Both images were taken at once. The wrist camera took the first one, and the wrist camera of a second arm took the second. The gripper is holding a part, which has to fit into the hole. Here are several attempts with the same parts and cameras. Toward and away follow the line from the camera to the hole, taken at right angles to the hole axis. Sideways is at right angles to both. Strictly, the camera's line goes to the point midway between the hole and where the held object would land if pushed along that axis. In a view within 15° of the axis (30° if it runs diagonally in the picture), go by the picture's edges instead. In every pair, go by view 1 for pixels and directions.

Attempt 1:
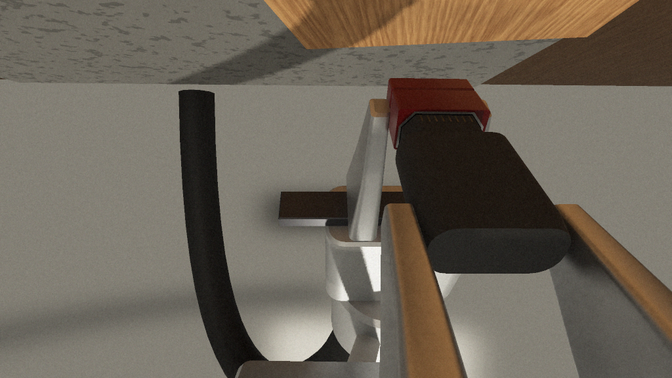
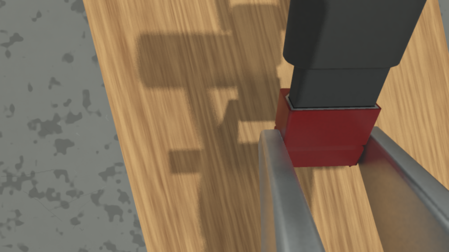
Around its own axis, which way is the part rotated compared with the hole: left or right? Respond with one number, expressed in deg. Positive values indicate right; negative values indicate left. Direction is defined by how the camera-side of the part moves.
0.0
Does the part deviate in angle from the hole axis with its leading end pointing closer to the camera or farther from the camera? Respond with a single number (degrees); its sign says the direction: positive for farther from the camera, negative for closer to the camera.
0.0

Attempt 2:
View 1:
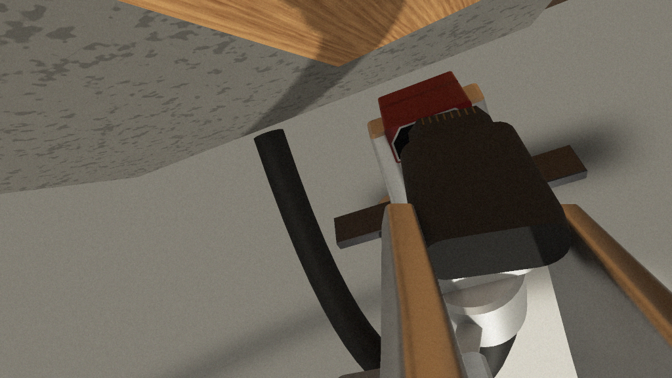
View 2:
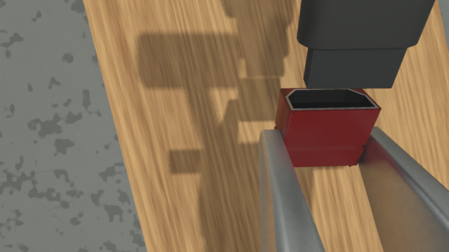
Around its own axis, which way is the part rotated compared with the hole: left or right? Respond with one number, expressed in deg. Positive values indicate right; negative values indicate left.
6.2
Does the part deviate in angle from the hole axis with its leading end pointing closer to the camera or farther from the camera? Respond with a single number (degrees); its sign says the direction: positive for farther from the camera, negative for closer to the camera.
-0.3
